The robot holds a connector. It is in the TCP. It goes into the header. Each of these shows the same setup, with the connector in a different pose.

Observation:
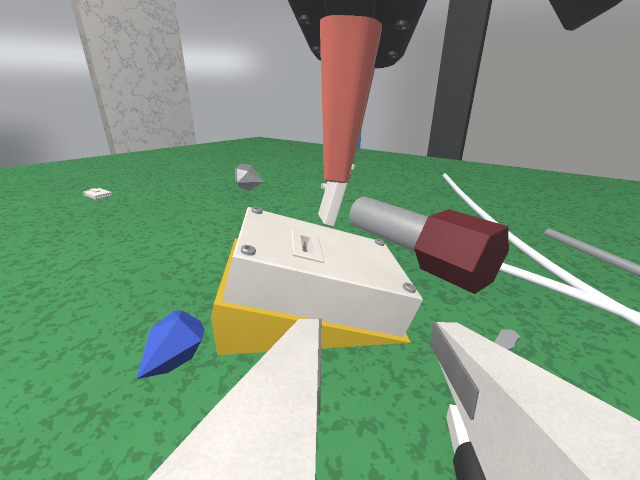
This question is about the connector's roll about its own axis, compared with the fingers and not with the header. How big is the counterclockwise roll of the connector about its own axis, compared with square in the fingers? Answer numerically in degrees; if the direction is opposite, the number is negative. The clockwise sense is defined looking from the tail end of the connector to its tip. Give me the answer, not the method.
17
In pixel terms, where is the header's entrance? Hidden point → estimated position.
(307, 244)

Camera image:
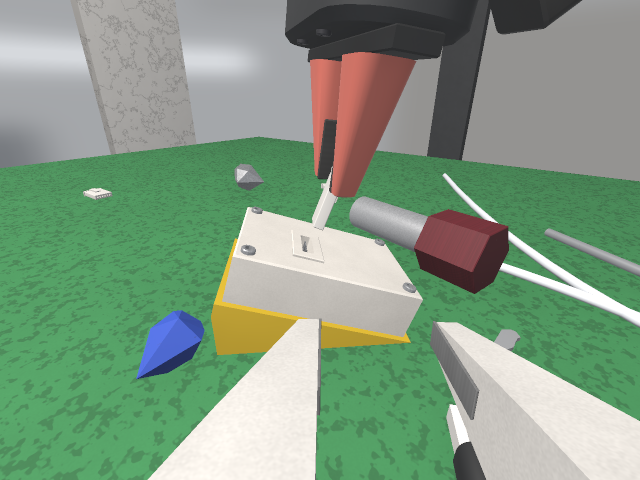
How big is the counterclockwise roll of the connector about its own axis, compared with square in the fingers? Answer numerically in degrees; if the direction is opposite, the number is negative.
-15
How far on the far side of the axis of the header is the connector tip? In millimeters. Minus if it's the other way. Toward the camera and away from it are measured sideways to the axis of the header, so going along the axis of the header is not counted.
2
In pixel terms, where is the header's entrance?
(307, 244)

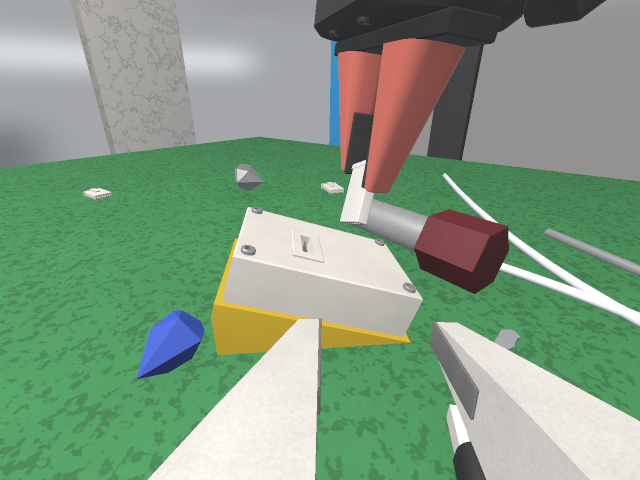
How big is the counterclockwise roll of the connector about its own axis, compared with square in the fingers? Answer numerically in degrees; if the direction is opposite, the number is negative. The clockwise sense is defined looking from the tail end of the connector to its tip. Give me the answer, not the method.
-1
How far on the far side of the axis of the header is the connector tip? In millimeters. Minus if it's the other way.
-4
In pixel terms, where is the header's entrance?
(307, 244)

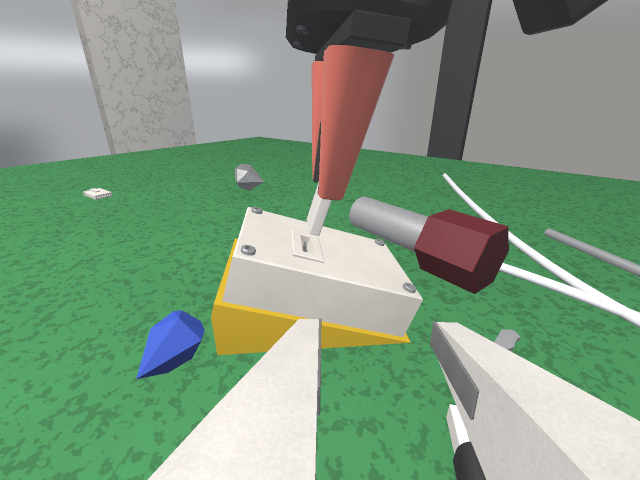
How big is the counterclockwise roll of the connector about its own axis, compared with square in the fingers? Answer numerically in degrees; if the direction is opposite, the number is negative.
0
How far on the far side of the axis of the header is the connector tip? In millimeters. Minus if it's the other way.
0
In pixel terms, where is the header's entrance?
(307, 244)

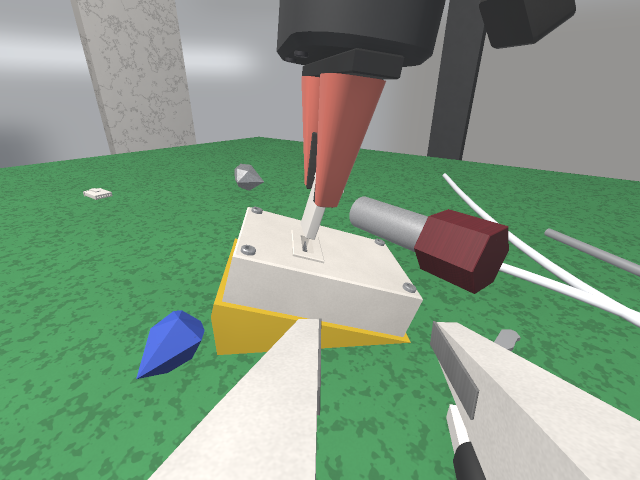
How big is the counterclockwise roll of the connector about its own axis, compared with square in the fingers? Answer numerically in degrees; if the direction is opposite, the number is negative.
0
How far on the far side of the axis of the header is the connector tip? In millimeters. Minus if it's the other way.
9
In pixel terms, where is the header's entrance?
(307, 244)
